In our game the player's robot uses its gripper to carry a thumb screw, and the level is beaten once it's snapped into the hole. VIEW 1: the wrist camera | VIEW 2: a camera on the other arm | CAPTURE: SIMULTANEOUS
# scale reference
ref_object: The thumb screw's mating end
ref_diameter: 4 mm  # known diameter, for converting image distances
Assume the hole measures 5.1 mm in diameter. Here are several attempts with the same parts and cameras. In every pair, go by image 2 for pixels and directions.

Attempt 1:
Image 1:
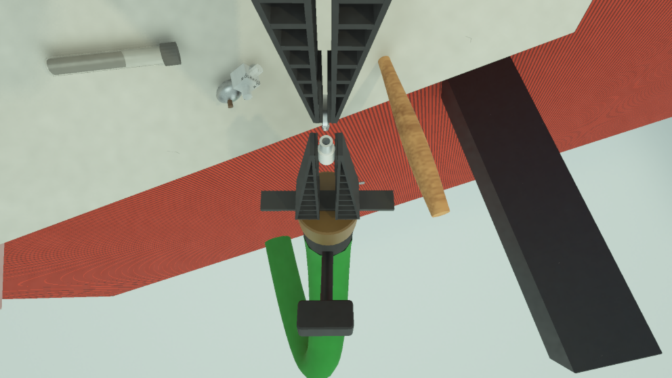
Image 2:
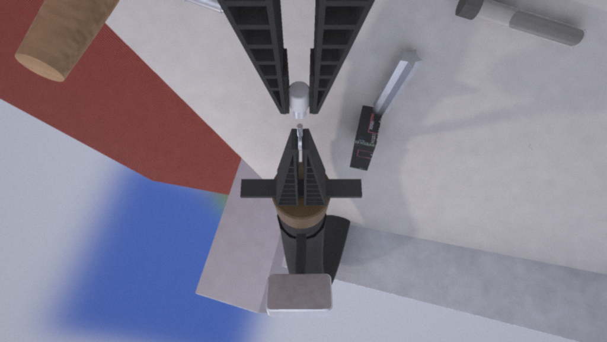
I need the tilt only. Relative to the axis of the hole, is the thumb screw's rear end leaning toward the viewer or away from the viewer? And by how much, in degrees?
0 degrees
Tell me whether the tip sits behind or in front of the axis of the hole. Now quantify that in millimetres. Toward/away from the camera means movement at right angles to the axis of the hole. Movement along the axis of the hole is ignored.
0.0 mm
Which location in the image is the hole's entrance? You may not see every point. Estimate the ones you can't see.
(299, 113)

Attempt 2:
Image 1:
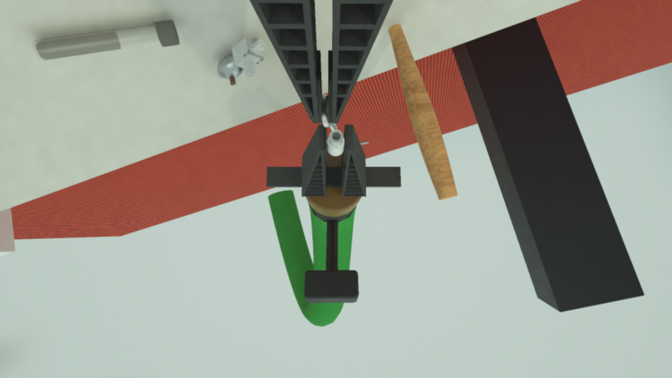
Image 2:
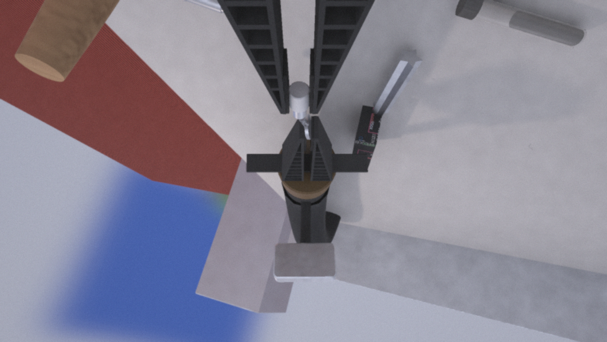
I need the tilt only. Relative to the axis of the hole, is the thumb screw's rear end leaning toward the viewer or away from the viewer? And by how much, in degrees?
Away, 10 degrees
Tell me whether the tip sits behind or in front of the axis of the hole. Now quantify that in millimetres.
Behind, 1.6 mm
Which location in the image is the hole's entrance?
(299, 113)

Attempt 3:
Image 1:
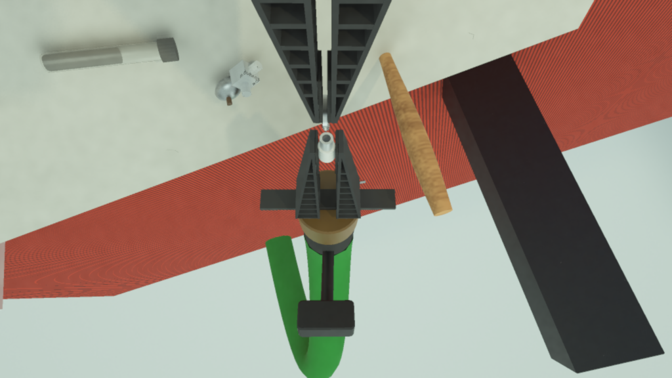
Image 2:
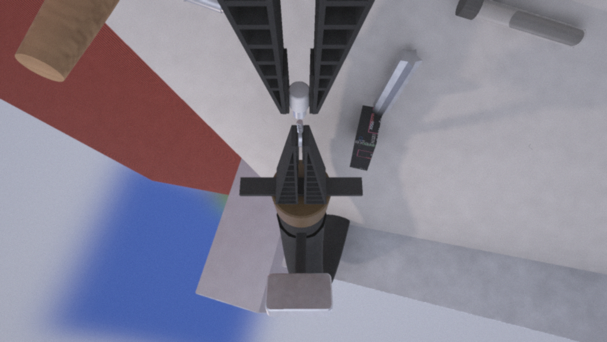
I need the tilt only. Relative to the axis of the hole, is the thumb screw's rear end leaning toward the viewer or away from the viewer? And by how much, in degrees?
0 degrees
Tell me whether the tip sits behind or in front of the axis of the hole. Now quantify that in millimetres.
Behind, 0.4 mm
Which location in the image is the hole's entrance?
(299, 113)
